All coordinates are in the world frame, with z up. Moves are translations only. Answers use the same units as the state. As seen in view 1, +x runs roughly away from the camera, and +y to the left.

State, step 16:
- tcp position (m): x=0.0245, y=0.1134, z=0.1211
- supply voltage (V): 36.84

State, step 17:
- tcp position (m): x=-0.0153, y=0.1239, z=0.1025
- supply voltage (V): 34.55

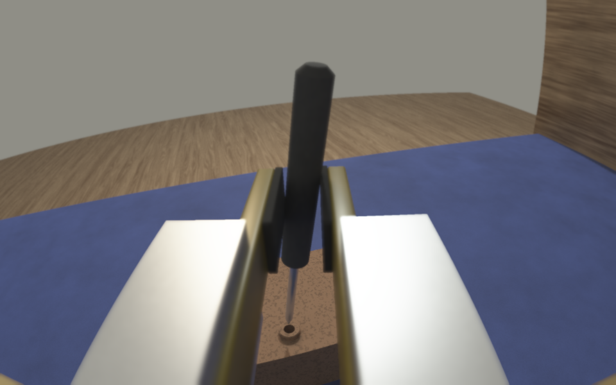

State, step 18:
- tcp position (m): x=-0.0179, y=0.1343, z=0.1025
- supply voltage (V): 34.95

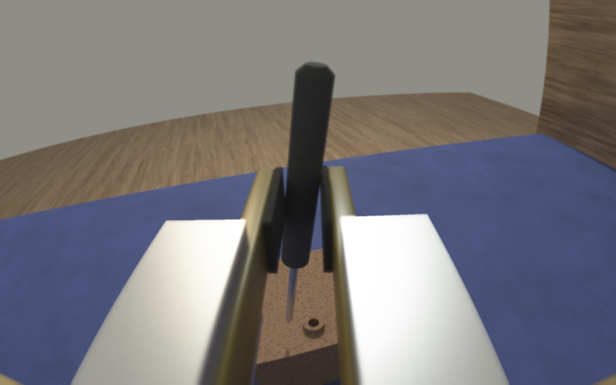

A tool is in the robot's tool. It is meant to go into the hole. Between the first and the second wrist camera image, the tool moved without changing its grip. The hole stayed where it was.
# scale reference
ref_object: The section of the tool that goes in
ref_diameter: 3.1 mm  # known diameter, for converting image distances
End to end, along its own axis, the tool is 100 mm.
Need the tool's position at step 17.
x=-0.0153, y=0.1239, z=0.1025
